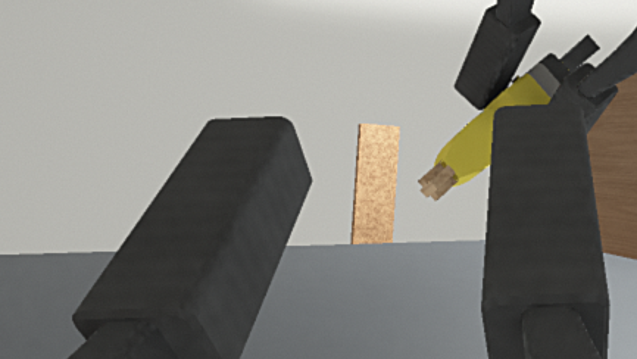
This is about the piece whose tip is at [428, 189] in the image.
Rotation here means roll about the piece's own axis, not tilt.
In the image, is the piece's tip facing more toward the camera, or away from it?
toward
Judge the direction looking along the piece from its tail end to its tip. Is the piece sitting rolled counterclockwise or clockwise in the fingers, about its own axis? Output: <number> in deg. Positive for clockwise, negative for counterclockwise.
-14.0
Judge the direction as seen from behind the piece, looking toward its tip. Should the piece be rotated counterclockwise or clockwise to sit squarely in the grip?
clockwise
